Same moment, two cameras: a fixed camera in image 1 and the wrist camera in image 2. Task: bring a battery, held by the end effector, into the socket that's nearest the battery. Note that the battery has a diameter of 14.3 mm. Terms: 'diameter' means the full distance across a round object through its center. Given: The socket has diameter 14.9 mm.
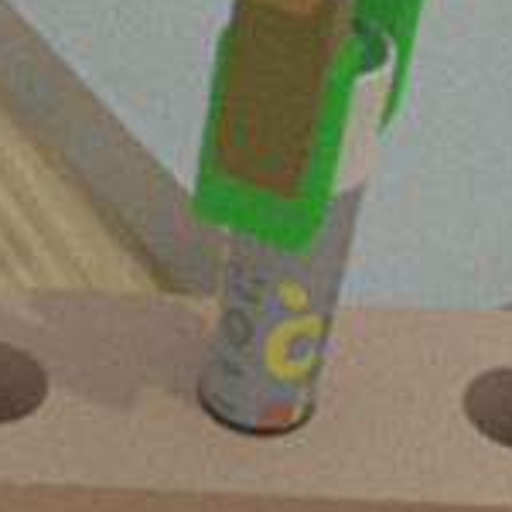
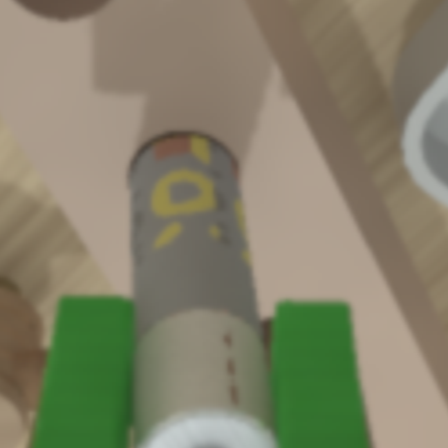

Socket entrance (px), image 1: (256, 395)
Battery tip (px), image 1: (257, 391)
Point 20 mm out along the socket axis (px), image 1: (281, 274)
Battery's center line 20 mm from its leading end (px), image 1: (284, 262)
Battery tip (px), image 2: (184, 181)
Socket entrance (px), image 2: (184, 179)
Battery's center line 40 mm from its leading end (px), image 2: (202, 394)
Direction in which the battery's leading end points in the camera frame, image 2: [-0.07, -0.56, 0.82]
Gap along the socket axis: 1 mm
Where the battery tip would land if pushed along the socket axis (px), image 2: (184, 179)
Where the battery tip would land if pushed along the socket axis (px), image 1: (256, 394)
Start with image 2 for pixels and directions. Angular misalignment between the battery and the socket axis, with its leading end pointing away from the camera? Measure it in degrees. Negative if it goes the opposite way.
1
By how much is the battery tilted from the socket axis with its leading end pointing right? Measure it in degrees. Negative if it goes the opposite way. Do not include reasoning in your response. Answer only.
-4
